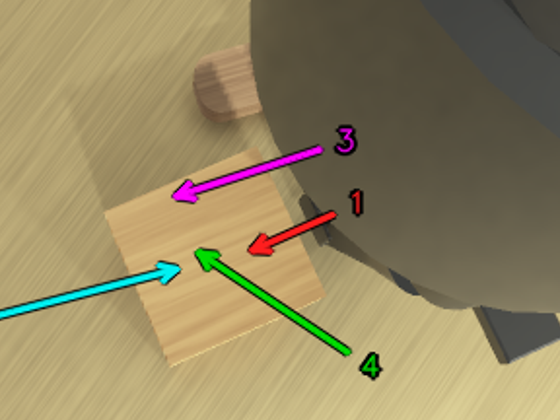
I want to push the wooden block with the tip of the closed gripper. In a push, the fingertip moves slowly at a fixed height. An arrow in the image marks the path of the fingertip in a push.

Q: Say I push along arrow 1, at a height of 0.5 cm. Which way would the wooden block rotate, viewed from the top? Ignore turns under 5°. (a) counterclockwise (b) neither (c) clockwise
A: b
